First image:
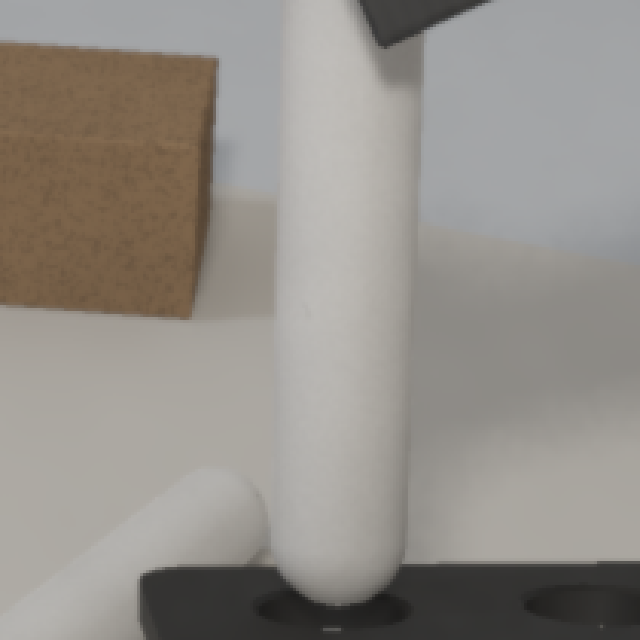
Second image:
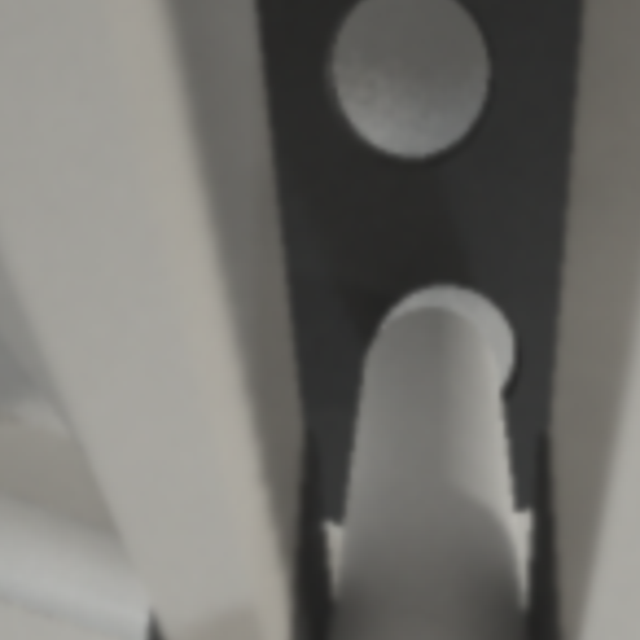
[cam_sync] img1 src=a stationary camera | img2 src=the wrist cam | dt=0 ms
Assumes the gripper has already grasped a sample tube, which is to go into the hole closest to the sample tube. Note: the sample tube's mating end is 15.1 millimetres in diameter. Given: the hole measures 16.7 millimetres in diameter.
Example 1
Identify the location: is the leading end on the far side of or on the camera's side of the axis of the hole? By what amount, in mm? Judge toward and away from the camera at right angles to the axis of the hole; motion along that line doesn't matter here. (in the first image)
2 mm to the far side
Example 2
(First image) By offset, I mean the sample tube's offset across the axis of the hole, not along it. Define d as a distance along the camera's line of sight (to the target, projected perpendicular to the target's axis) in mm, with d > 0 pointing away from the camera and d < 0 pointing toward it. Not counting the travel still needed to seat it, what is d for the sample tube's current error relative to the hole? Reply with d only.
2
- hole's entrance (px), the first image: (332, 607)
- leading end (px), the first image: (337, 602)
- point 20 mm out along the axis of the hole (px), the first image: (337, 429)
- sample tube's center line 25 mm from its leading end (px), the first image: (343, 380)
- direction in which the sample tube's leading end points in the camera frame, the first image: [-0.01, 0.97, 0.24]
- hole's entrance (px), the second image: (445, 361)
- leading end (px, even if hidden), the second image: (431, 356)
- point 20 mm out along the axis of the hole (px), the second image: (446, 420)
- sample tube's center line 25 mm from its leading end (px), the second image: (430, 433)
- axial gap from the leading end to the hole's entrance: 0 mm
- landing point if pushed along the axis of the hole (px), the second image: (431, 356)
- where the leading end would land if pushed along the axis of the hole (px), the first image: (337, 603)
